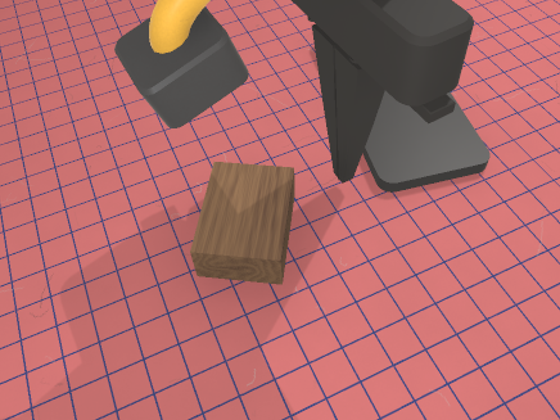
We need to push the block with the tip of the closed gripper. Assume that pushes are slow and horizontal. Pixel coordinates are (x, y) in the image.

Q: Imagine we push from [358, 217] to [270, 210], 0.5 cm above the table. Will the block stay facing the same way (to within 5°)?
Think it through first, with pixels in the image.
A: In the image, it goes mostly left.
The center of mass is at [246, 220]. Projected to the push's height, it's at [247, 227].
The push's line passes above the center of mass.
Pushing left, above the center of mass, turns it counterclockwise.
Answer: No
